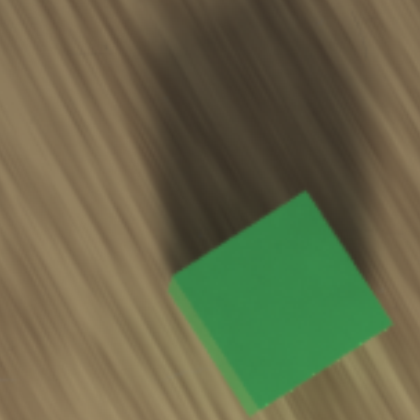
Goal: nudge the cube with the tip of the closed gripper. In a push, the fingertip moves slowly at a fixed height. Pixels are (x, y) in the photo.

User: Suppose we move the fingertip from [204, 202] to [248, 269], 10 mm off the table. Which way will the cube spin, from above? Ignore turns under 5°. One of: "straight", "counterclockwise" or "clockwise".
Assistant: straight
